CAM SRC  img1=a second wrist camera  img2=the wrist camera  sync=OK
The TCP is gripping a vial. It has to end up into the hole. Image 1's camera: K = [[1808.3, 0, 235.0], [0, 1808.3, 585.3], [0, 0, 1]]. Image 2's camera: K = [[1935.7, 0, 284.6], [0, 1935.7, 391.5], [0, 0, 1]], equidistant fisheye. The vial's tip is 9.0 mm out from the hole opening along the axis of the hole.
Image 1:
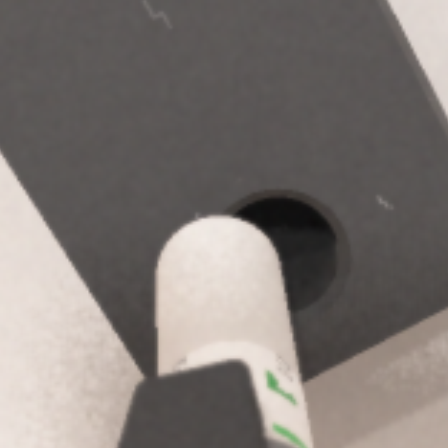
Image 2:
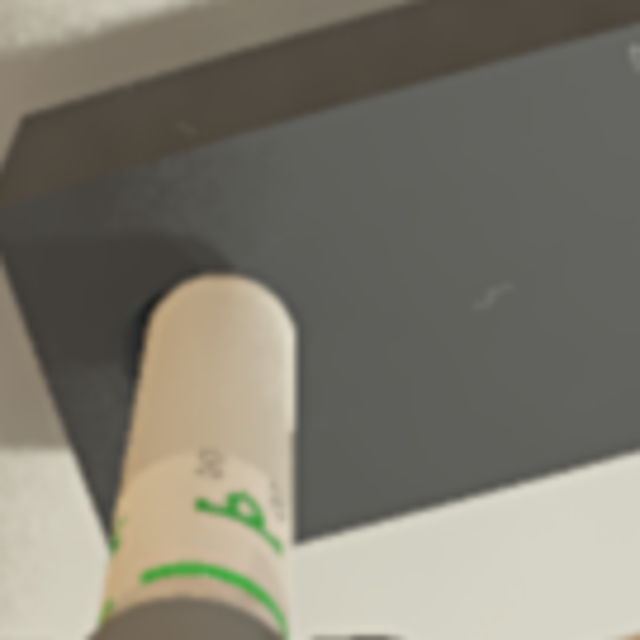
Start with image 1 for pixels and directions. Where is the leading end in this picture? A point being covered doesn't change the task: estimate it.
(218, 273)
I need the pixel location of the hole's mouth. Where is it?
(277, 260)
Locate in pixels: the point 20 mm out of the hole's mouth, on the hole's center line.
(281, 326)
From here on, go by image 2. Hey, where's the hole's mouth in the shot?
(190, 359)
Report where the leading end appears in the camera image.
(221, 338)
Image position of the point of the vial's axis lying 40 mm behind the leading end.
(199, 569)
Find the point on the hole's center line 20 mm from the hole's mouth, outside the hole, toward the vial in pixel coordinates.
(183, 450)
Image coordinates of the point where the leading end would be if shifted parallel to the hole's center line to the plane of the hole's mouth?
(223, 302)
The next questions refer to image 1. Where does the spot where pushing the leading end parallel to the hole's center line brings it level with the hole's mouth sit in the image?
(219, 245)
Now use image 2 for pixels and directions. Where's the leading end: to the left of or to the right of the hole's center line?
Right
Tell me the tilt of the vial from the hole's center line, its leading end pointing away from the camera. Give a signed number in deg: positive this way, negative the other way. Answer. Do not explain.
-2
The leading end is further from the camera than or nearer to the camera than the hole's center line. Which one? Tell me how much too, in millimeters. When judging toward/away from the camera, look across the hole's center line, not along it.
Nearer, 6.1 mm
